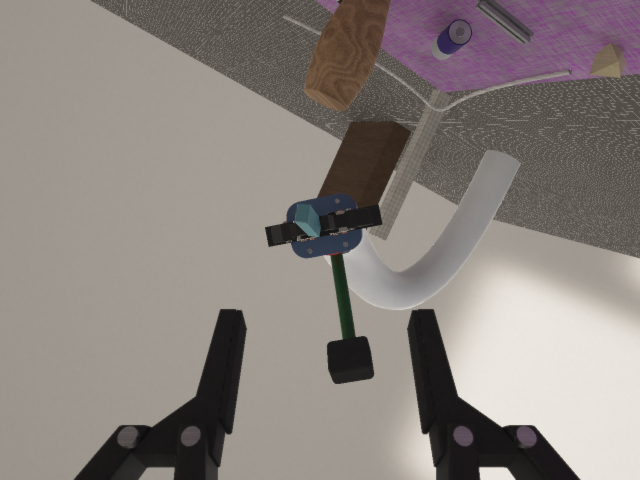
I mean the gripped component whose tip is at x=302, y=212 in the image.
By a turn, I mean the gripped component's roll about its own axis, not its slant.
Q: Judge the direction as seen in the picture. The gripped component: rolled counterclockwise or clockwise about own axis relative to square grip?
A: Clockwise
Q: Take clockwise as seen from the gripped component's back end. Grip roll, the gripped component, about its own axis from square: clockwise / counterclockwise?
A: Counterclockwise
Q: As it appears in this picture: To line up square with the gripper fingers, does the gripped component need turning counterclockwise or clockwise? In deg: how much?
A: Counterclockwise, 19°
